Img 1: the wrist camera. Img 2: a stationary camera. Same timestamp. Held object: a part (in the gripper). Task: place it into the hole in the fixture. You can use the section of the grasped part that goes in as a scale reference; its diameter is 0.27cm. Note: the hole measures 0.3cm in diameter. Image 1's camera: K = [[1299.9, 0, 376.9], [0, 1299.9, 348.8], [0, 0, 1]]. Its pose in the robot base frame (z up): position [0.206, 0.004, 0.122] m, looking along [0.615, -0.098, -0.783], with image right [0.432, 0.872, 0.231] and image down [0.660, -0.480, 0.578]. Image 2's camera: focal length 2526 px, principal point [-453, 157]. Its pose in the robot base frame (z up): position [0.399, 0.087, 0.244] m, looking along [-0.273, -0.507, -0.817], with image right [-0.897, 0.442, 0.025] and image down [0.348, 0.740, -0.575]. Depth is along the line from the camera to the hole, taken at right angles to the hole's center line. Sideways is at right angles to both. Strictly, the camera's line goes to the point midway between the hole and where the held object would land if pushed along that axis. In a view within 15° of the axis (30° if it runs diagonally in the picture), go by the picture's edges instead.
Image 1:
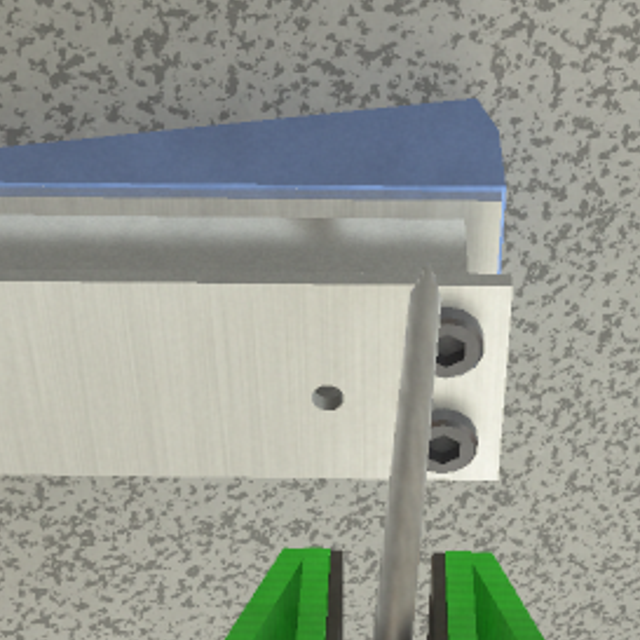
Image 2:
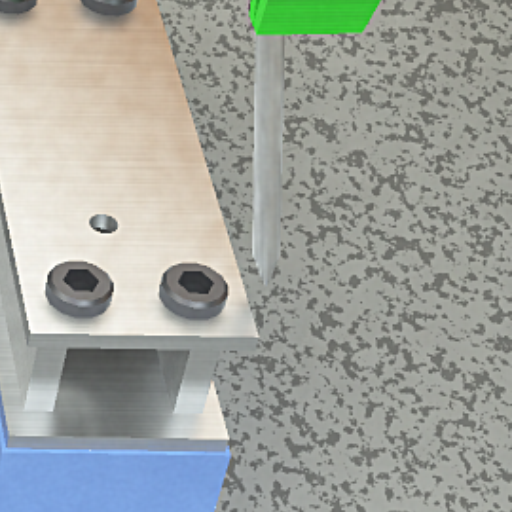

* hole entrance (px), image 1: [327, 398]
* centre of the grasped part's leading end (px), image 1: [428, 265]
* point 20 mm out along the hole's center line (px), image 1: [316, 556]
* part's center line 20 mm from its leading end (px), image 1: [410, 449]
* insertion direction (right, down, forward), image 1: [0.02, -0.59, 0.80]
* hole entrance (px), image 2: [103, 223]
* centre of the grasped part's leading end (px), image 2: [265, 284]
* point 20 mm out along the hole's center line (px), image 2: [138, 70]
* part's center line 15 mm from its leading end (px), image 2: [267, 164]
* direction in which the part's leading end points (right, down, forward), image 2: [0.15, 0.80, 0.58]
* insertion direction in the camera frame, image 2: [-0.03, 0.76, 0.65]
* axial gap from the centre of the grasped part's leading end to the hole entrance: 0.2 mm
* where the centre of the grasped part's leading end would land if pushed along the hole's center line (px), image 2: [265, 285]
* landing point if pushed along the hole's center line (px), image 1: [428, 263]
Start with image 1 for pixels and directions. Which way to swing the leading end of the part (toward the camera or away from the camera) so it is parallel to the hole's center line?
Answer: away
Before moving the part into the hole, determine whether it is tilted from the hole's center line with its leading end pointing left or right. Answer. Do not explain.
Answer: right
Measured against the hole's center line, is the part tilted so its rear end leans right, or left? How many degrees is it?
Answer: left, 4°
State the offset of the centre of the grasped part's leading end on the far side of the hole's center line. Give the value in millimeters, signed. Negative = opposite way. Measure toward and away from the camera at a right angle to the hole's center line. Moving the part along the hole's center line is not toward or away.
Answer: -14.8
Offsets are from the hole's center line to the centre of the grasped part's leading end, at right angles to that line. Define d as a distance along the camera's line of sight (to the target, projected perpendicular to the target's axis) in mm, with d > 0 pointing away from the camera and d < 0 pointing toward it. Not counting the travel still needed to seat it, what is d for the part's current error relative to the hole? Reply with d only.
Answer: -14.8
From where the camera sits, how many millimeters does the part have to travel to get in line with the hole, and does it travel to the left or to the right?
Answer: 8.5 mm, to the left
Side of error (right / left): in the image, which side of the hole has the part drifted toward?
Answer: Right
